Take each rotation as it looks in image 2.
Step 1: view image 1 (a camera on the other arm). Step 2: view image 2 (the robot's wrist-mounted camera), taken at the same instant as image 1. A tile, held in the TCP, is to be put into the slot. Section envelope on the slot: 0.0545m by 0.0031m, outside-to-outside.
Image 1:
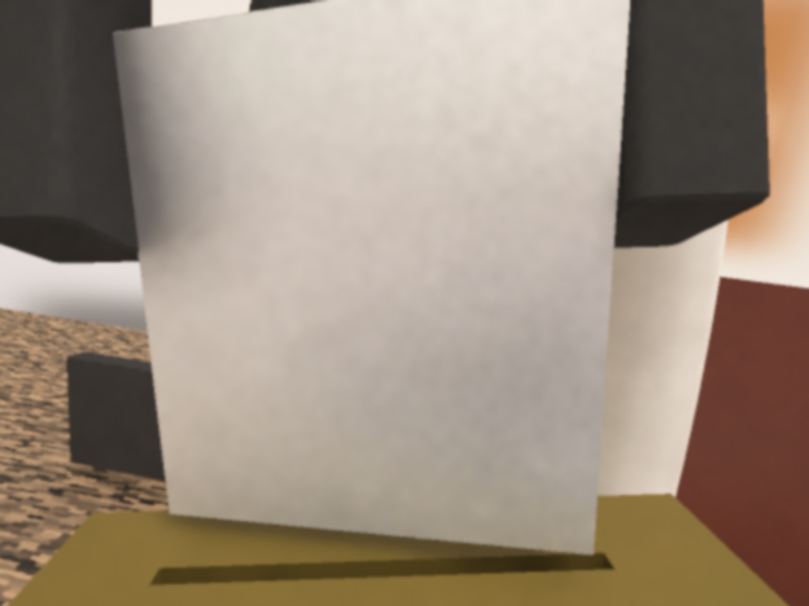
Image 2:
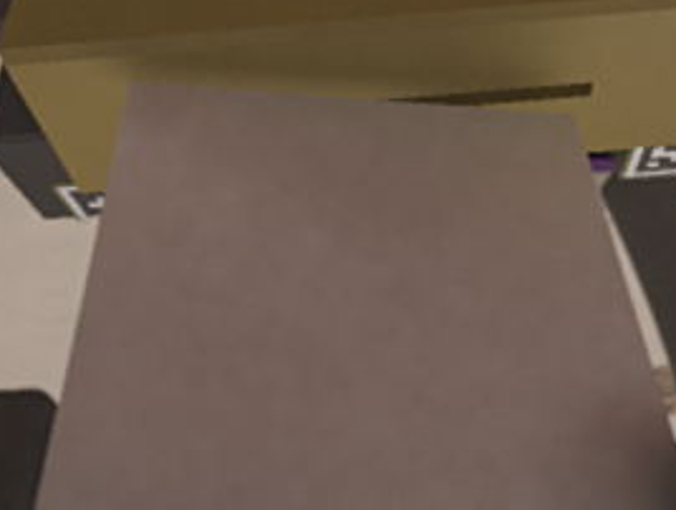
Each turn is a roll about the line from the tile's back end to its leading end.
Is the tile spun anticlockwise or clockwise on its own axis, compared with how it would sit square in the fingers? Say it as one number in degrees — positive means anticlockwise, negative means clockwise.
-11
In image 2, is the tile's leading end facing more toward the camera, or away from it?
away
